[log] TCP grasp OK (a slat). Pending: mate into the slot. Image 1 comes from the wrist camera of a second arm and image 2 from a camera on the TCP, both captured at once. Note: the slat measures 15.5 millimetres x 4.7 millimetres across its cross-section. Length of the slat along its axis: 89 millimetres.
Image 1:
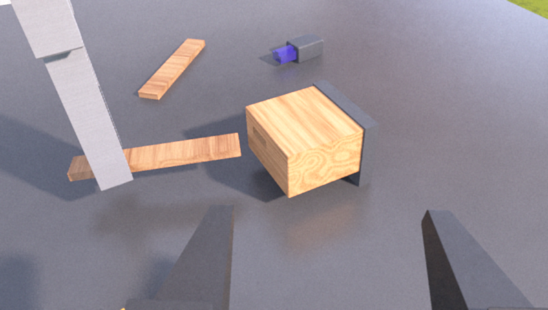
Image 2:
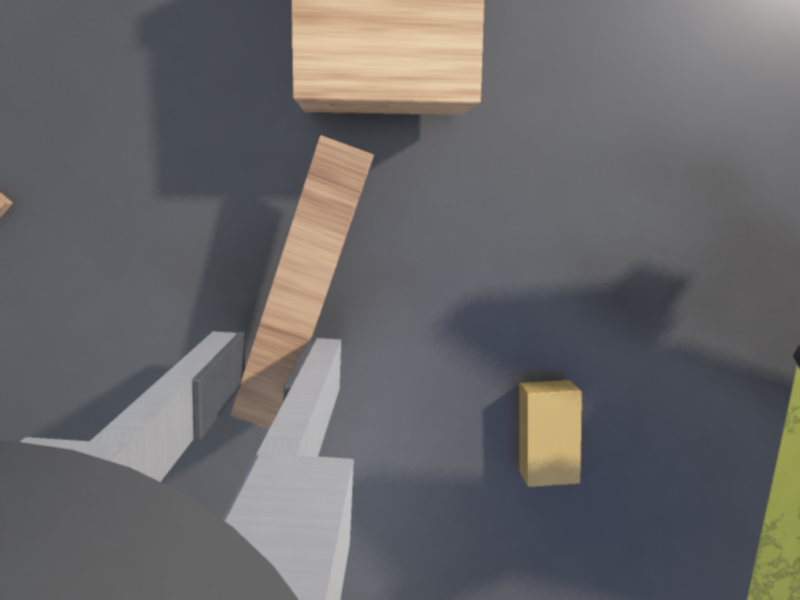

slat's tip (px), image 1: [239, 144]
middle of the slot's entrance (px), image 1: [259, 137]
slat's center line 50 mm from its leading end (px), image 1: [145, 157]
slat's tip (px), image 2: [347, 145]
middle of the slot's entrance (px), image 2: [359, 105]
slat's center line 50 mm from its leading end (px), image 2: [293, 307]
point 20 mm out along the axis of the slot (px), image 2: [359, 179]
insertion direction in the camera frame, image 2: [0.01, -0.98, -0.18]
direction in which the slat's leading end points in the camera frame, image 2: [0.34, -0.92, -0.19]
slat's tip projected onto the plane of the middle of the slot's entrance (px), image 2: [347, 106]
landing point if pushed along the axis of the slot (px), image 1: [257, 138]

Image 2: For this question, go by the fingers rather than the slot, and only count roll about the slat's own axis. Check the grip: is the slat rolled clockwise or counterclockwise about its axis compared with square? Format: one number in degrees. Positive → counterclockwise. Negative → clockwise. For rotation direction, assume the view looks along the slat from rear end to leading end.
0

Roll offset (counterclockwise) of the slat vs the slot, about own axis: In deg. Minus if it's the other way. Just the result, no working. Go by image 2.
5

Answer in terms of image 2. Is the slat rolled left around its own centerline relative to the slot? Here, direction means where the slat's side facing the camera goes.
yes

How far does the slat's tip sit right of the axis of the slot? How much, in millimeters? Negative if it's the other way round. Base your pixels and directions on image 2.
-3.5

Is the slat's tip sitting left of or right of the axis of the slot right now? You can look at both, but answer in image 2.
left

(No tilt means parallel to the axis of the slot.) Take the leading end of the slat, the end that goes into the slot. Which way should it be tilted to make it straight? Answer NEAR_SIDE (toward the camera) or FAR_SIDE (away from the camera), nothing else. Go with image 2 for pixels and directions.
FAR_SIDE

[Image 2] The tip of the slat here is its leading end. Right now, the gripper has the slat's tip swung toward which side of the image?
Right

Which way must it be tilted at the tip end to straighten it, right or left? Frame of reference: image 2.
left

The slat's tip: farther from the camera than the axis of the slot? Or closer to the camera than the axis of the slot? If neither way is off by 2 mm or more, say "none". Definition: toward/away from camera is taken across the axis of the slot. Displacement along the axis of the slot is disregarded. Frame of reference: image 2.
farther

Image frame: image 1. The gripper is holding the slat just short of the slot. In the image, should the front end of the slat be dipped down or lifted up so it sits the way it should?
up

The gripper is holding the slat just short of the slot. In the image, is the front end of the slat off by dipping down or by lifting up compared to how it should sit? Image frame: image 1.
down
